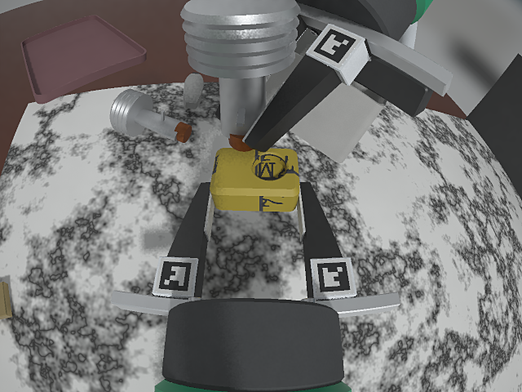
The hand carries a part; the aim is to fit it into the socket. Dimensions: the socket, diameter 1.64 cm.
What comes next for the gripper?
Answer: Swing the part's tail end 2° to the far side, pivoting on its tip. Move the part 1.2 cm right and 0.7 cm to the near side. Then guide it straight in.
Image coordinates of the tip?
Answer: (244, 140)
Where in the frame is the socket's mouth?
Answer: (269, 165)
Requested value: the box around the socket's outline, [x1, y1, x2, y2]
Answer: [252, 153, 286, 179]
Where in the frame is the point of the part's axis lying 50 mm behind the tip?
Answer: (241, 39)
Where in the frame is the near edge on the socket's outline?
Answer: (270, 179)
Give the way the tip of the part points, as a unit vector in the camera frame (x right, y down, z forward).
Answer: [-0.02, 0.52, 0.86]
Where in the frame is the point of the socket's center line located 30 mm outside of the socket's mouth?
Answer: (271, 115)
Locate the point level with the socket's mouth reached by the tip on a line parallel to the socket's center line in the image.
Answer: (245, 155)
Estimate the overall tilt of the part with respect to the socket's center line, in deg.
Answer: 3°
